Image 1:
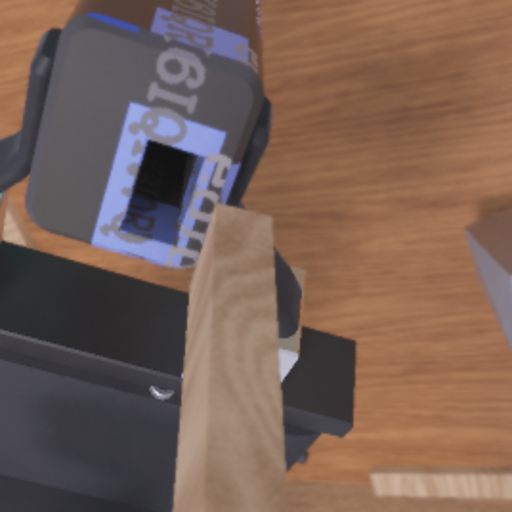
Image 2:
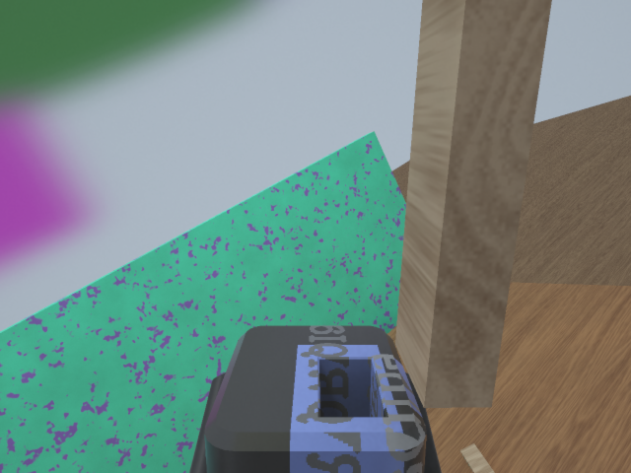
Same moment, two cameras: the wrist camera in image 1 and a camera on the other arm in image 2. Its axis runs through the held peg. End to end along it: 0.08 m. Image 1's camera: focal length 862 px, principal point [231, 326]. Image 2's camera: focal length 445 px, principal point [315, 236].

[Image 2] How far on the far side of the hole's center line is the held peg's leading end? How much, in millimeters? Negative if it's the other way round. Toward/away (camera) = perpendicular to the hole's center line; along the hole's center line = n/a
-1.3

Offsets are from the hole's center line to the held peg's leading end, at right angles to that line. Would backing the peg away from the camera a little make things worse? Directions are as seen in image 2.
No

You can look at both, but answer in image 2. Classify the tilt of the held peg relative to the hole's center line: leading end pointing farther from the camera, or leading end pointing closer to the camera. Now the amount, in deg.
farther, 2.3 degrees

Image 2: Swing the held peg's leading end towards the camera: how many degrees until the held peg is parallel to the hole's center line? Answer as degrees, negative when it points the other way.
2.3

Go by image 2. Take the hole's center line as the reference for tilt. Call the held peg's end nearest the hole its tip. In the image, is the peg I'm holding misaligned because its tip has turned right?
No

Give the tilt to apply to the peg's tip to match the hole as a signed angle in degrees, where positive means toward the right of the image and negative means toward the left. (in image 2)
+1.8°

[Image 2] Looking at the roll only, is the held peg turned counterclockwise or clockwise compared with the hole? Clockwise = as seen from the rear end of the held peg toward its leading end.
counterclockwise

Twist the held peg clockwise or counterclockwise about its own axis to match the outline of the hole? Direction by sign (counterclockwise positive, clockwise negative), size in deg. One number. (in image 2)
-2.9

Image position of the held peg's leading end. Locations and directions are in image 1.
[229, 252]

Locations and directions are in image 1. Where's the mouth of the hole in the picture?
[161, 195]

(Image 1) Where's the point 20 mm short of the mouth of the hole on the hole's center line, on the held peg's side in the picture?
[148, 275]

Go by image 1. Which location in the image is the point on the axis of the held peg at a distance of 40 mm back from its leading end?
[226, 475]

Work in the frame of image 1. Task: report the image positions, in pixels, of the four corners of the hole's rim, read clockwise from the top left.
[147, 140], [205, 158], [174, 247], [120, 231]

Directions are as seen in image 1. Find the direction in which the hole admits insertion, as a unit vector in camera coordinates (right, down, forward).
[0.02, -0.59, 0.81]

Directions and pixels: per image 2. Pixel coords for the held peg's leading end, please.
[437, 371]

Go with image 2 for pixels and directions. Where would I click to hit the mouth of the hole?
[348, 383]

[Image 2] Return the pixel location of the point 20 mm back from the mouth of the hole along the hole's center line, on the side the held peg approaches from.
[351, 240]

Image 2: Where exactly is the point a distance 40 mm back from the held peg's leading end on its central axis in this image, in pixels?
[475, 28]

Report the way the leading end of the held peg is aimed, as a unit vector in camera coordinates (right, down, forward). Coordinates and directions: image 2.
[-0.02, 0.96, 0.26]

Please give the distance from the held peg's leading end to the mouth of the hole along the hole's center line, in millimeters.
3.7 mm

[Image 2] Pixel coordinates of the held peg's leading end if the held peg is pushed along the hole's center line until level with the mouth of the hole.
[436, 397]

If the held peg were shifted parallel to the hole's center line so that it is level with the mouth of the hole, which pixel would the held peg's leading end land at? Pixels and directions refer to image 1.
[230, 239]

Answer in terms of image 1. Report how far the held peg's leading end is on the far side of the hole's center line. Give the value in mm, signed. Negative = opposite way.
5.6

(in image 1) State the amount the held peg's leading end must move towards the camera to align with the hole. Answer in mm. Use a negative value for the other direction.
5.6
